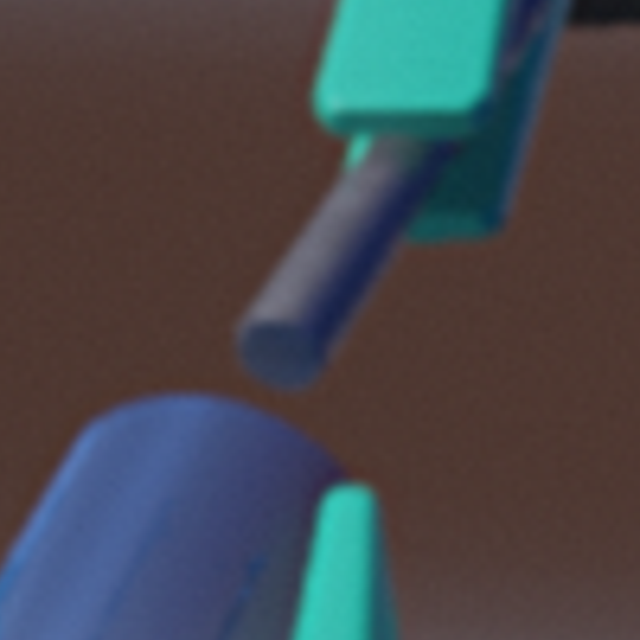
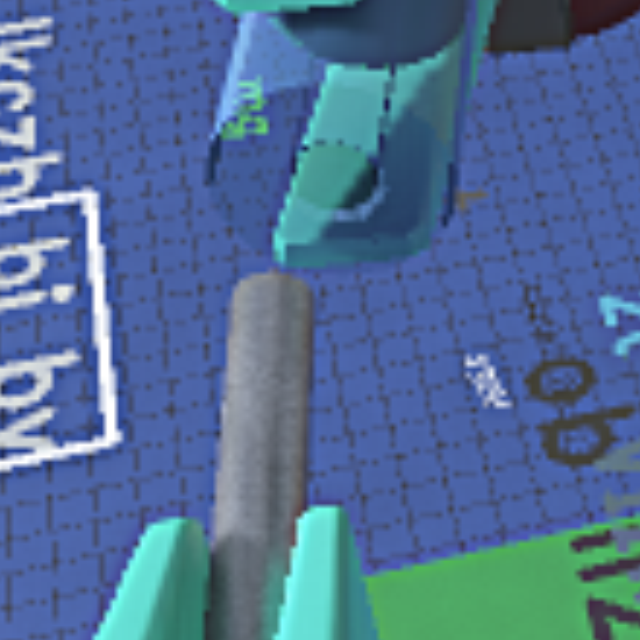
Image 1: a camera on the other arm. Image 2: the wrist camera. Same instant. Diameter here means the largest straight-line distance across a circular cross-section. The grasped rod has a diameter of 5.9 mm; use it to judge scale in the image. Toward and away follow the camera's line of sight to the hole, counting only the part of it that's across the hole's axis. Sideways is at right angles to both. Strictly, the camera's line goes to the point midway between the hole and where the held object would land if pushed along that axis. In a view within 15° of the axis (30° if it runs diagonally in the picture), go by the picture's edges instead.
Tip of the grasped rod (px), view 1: x=278, y=353
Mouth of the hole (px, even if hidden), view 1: x=220, y=519
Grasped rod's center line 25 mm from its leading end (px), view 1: x=404, y=163
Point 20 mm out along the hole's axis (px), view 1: x=320, y=318
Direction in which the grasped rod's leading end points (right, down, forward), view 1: [-0.17, 0.48, -0.86]
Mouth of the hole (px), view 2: x=332, y=182
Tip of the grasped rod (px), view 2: x=274, y=299
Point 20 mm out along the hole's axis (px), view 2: x=300, y=369
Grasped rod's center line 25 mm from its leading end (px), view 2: x=256, y=576
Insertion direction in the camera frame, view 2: [-0.05, -0.63, 0.78]
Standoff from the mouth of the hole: 12.6 mm
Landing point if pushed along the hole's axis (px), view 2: x=296, y=185
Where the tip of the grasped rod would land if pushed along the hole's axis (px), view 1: x=212, y=484
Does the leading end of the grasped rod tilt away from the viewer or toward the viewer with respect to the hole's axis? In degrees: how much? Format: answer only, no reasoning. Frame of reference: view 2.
Toward, 1 degree
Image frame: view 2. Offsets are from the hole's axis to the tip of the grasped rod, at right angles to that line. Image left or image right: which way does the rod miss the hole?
Image left
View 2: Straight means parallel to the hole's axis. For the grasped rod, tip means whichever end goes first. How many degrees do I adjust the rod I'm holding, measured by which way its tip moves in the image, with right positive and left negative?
5°
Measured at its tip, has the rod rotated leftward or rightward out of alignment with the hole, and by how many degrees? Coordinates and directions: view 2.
Leftward, 5°
